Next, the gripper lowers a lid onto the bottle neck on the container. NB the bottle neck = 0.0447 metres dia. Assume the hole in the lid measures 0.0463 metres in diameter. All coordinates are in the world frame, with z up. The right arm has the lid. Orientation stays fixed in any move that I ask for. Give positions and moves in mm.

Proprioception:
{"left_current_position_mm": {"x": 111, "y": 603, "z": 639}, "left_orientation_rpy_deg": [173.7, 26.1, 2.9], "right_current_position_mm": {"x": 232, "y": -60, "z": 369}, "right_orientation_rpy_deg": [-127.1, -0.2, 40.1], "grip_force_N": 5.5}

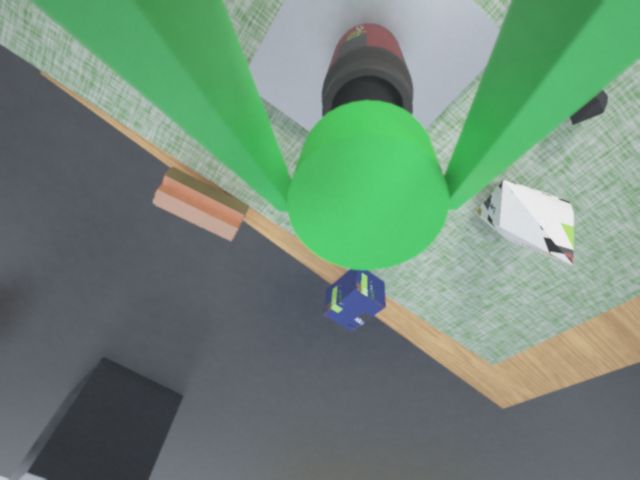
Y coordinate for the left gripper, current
603

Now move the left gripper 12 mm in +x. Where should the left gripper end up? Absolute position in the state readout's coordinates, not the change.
{"x": 123, "y": 603, "z": 639}
